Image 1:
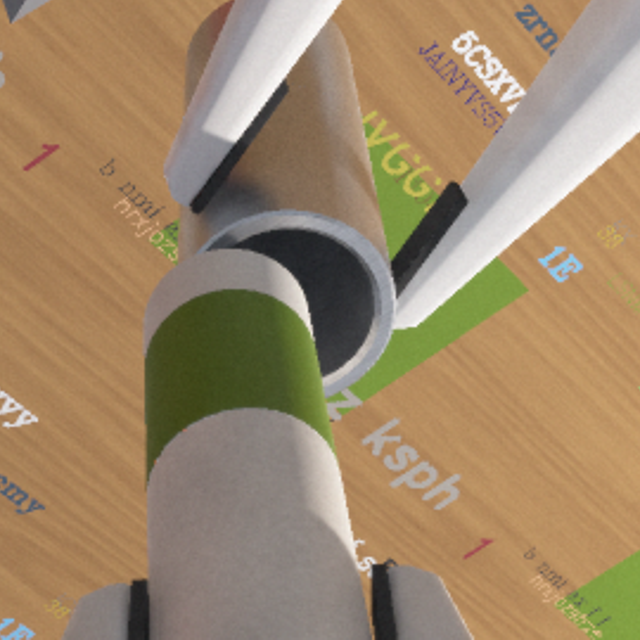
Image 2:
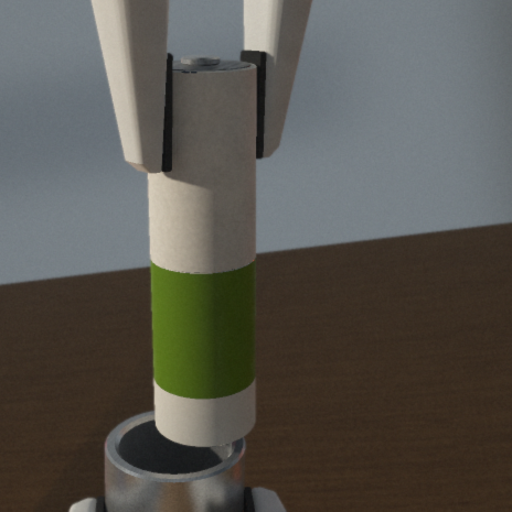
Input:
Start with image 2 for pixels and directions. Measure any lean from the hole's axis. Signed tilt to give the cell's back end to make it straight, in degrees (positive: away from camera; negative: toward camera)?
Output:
+2°
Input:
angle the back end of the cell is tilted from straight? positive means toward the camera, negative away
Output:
+2°
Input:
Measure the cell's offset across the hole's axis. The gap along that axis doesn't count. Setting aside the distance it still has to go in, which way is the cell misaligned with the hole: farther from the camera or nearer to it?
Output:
Farther
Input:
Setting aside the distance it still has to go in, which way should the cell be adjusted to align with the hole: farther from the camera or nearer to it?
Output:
Nearer
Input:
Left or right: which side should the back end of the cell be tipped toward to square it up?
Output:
Right
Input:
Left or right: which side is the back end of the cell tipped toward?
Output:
Left
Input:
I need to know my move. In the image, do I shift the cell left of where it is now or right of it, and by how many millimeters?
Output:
Left of it, 5.3 mm
